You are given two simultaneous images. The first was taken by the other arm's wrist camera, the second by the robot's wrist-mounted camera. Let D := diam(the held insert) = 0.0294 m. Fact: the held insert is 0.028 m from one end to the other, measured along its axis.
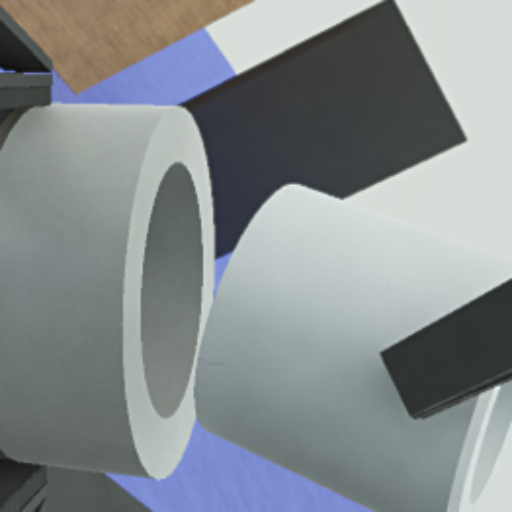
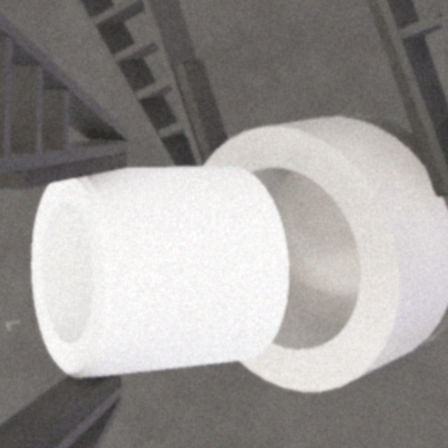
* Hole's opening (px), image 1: (174, 287)
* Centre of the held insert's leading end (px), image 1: (256, 307)
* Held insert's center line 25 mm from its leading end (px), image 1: (474, 397)
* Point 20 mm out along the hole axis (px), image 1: (347, 300)
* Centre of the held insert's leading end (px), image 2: (233, 261)
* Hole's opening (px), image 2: (282, 258)
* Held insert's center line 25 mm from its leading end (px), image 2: (85, 271)
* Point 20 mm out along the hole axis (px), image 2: (198, 284)
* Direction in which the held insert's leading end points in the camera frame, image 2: [0.89, 0.02, 0.45]
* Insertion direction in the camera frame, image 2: [0.71, -0.08, 0.70]
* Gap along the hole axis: 10.0 mm
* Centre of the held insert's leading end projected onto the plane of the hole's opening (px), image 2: (273, 249)
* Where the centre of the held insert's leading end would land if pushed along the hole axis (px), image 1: (171, 300)

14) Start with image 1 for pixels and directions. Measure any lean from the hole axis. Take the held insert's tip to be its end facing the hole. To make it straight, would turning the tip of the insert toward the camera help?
Yes

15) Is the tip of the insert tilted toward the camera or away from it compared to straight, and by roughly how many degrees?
Away from the camera, 8°

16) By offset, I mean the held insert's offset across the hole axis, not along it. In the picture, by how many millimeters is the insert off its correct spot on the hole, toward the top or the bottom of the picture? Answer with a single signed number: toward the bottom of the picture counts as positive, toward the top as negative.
+1.5 mm

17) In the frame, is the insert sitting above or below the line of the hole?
Below

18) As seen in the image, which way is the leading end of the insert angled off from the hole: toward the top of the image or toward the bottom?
top

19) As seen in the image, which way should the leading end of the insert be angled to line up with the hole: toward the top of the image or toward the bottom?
bottom

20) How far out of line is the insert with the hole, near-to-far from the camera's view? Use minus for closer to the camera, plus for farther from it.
-1.5 mm

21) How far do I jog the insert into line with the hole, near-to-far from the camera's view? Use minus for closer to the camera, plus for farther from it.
+1.5 mm
